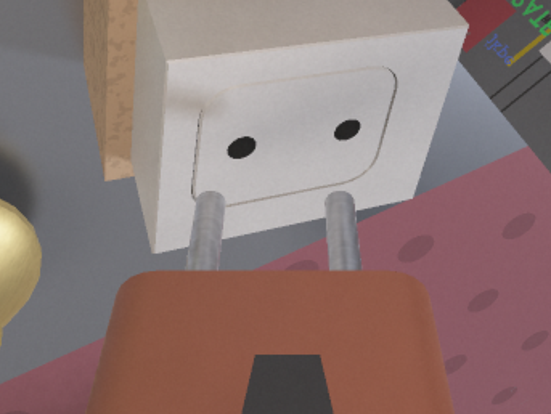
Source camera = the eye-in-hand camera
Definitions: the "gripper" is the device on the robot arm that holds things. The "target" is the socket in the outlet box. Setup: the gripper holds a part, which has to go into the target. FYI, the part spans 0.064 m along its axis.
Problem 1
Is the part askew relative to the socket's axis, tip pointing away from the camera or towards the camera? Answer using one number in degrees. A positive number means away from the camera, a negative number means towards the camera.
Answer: 16
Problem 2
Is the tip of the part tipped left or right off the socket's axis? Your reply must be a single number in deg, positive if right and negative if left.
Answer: 16
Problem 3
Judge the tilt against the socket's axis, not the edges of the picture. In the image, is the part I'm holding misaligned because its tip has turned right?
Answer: Yes
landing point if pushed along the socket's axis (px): (250, 139)
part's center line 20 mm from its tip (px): (272, 315)
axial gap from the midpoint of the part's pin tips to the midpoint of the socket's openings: 12.3 mm
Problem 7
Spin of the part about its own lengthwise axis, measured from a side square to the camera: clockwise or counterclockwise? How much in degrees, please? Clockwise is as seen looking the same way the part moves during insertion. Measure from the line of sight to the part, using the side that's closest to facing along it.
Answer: counterclockwise, 1°
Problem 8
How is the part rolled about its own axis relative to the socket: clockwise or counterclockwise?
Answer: counterclockwise
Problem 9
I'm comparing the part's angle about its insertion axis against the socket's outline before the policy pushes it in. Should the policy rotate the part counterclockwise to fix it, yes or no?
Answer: No.
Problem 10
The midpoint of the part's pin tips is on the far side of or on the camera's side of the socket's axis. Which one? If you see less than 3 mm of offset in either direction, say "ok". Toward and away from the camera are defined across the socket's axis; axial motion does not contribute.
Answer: camera's side
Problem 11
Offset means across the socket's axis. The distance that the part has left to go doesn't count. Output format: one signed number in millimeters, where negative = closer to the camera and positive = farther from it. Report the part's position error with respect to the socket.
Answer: -4.8
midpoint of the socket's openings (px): (296, 138)
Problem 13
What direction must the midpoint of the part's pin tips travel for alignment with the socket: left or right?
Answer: right
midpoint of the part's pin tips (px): (275, 199)
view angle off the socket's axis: 51°
